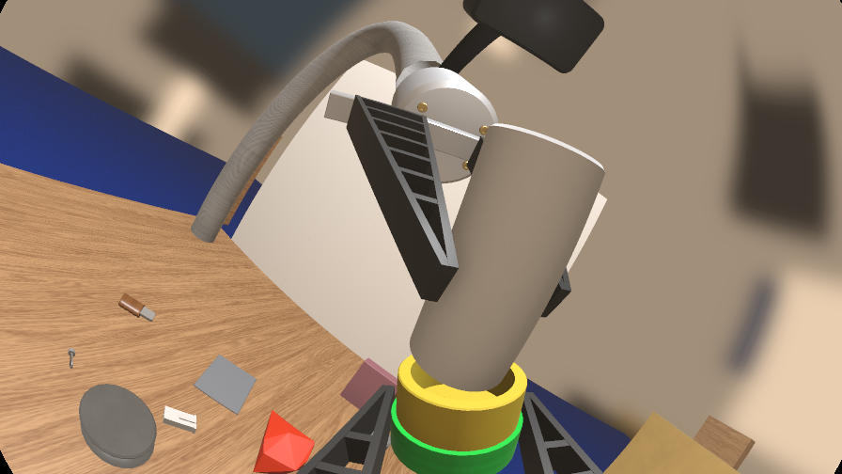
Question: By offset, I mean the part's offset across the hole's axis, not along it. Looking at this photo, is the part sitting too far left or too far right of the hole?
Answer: It's sitting too far left.
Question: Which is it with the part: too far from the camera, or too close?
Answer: Too far from the camera, 1 mm.
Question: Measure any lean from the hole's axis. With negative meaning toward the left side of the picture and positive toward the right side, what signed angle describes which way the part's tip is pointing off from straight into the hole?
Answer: -17°
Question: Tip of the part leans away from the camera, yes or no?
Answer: Yes
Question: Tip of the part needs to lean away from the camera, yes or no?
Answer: No
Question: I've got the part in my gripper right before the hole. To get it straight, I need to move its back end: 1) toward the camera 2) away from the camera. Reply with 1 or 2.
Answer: 2
